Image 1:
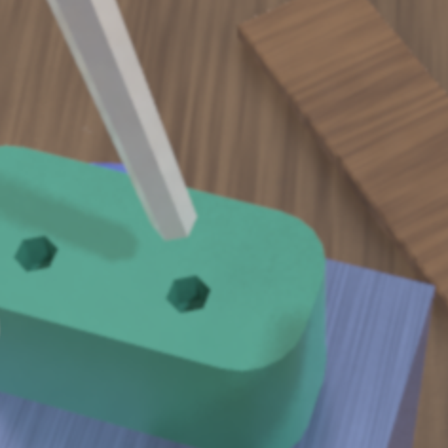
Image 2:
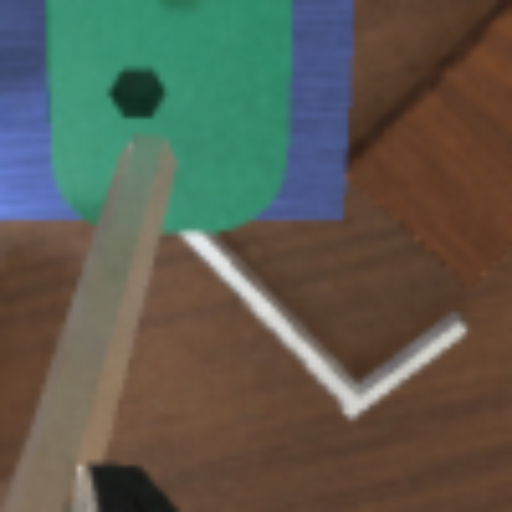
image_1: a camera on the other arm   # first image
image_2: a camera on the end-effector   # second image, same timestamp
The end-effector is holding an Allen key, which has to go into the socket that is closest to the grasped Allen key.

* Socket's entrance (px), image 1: (188, 294)
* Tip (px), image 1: (174, 221)
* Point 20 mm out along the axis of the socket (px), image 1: (169, 192)
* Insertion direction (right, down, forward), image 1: [0.03, 0.51, 0.86]
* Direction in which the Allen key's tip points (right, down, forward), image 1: [0.09, 0.36, 0.93]
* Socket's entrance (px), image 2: (137, 92)
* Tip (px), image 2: (149, 157)
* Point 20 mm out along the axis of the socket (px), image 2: (153, 183)
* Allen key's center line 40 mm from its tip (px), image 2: (77, 406)
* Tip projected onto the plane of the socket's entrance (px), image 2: (137, 92)
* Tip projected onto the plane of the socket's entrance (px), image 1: (188, 293)
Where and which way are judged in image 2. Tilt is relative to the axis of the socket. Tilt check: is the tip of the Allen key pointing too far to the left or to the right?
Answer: right
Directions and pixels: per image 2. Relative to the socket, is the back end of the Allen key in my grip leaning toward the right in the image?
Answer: No
